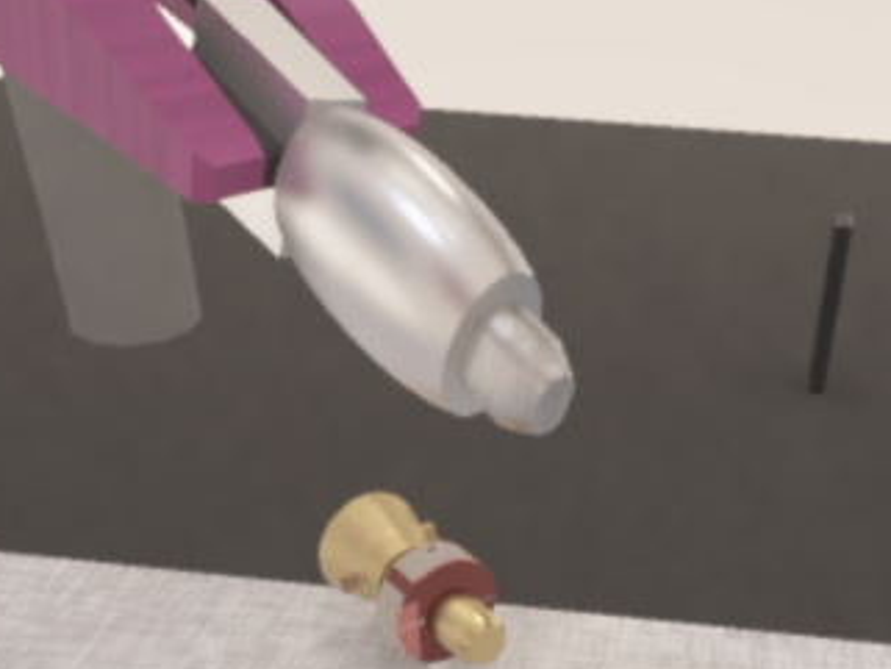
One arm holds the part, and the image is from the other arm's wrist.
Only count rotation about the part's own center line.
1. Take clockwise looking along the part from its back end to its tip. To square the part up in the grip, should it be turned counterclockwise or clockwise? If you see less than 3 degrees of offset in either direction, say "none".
Clockwise
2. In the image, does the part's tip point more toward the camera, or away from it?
Toward
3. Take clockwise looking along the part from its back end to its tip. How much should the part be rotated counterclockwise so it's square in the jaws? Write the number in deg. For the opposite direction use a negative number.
-10
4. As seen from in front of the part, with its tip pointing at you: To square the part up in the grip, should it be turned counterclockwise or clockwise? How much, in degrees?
Counterclockwise, 10 degrees
